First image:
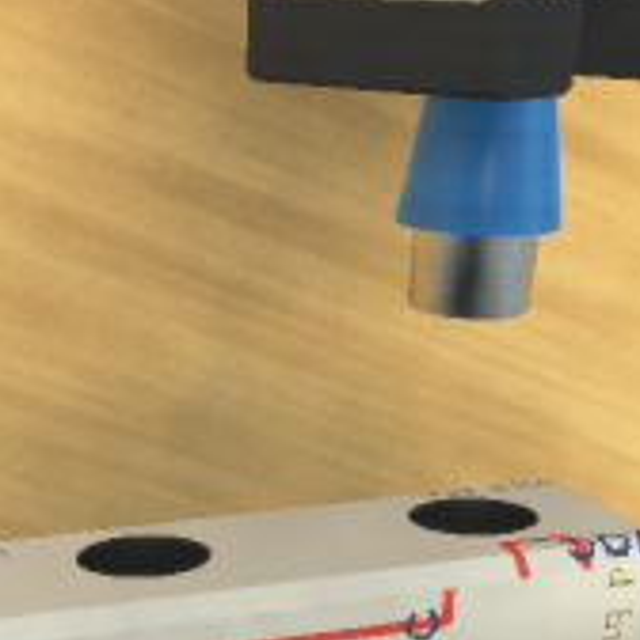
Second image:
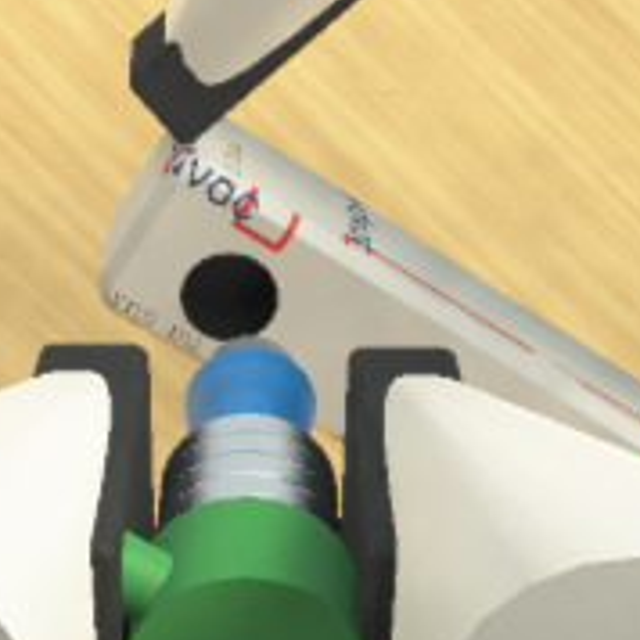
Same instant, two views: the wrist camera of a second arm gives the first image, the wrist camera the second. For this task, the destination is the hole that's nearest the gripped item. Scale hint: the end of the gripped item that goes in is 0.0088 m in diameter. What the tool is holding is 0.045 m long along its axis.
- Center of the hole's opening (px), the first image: x=473, y=516
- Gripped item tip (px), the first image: x=468, y=307
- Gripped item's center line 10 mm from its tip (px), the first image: x=483, y=161
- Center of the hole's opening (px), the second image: x=229, y=298
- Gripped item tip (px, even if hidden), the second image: x=251, y=377
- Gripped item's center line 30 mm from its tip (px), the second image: x=247, y=554
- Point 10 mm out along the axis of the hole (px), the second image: x=228, y=345
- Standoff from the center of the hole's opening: 16.2 mm
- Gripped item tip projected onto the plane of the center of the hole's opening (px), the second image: x=250, y=299
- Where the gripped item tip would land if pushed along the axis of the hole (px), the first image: x=457, y=522

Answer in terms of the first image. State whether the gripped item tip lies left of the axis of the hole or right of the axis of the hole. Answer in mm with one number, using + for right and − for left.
-1.1

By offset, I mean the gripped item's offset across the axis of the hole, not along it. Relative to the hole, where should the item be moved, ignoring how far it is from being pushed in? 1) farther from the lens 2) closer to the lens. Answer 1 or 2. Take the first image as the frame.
1

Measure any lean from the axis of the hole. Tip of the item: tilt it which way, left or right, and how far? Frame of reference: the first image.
3° to the right

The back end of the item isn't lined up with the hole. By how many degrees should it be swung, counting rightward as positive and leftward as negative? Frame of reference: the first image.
-3°
